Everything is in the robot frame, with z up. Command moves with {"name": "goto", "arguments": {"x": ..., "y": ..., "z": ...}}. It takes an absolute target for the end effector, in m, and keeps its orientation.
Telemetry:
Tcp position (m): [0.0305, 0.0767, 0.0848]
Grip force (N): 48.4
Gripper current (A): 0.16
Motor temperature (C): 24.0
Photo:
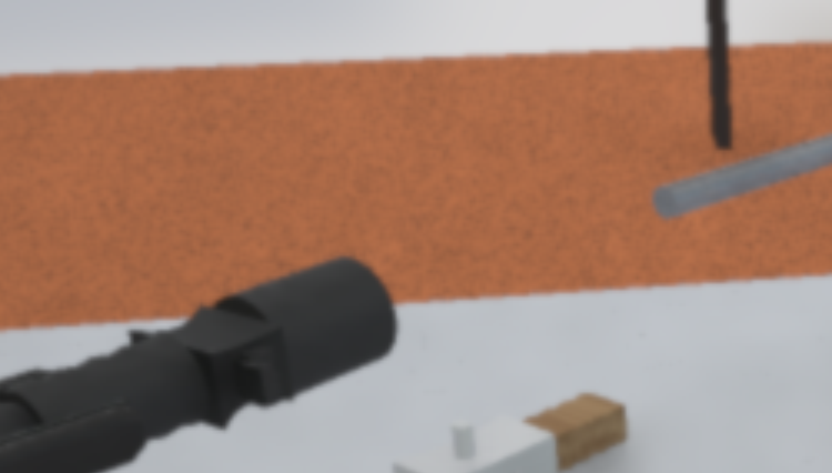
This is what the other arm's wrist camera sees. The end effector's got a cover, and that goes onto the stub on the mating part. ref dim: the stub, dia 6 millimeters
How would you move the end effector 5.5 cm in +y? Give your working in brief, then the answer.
Now at [0.0305, 0.0767, 0.0848]
Move by [0.0000, 0.0550, 0.0000]
x: 0.0305 + 0.0000 = 0.0305
y: 0.0767 + 0.0550 = 0.1317
z: 0.0848 + 0.0000 = 0.0848
So: {"name": "goto", "arguments": {"x": 0.0305, "y": 0.1317, "z": 0.0848}}
